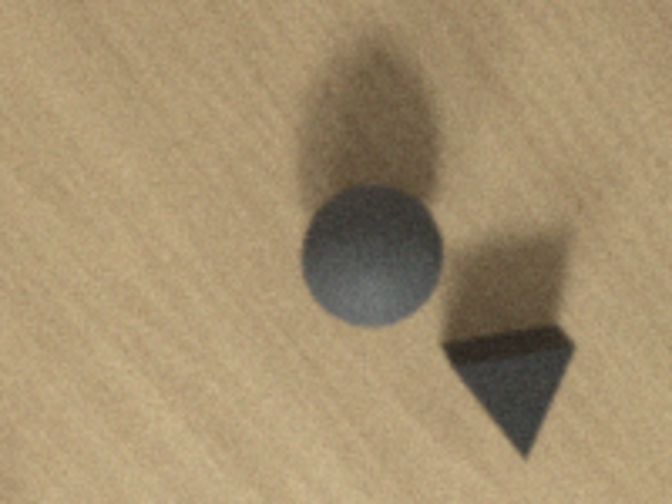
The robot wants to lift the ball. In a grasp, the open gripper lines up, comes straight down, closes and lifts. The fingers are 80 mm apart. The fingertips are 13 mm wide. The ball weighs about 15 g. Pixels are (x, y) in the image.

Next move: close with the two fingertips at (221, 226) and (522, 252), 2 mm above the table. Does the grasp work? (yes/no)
yes
